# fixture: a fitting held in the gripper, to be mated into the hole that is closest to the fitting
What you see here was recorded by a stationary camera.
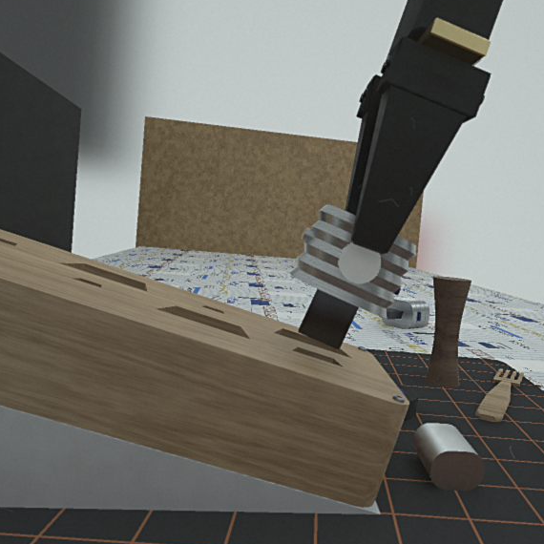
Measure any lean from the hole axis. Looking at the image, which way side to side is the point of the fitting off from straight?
Left
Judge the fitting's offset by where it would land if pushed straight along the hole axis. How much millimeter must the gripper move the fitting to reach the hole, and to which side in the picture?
2.2 mm to the right
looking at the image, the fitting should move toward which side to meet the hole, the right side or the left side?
the right side
